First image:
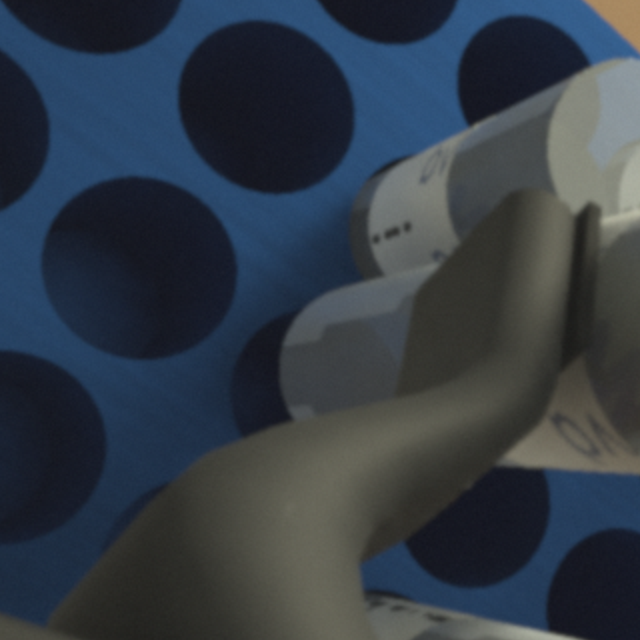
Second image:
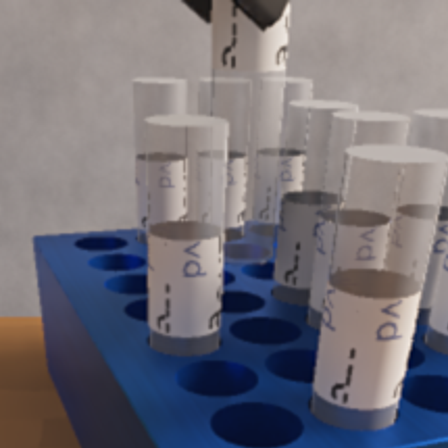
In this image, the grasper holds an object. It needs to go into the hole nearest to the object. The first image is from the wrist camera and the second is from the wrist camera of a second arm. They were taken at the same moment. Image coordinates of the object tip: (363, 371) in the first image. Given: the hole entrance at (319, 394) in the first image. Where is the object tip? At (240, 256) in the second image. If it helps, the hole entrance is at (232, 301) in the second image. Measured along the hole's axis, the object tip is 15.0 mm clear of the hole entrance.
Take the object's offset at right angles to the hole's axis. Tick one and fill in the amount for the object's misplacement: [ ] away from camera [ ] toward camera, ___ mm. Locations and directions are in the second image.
Away from camera, 1 mm
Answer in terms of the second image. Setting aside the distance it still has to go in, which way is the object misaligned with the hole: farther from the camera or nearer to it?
Farther
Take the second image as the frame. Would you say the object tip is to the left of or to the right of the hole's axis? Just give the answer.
Right
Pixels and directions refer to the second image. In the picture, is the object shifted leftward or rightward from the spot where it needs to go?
It's shifted rightward.
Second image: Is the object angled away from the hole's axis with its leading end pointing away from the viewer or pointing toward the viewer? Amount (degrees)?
1° away
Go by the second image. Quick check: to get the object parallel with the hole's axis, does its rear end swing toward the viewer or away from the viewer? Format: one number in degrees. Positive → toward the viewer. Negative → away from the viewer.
-1
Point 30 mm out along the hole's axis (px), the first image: (398, 383)
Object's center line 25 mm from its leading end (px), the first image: (437, 364)
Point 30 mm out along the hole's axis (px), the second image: (237, 210)
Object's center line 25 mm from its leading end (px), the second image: (243, 176)
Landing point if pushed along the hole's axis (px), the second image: (238, 300)
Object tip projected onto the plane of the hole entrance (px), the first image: (326, 377)
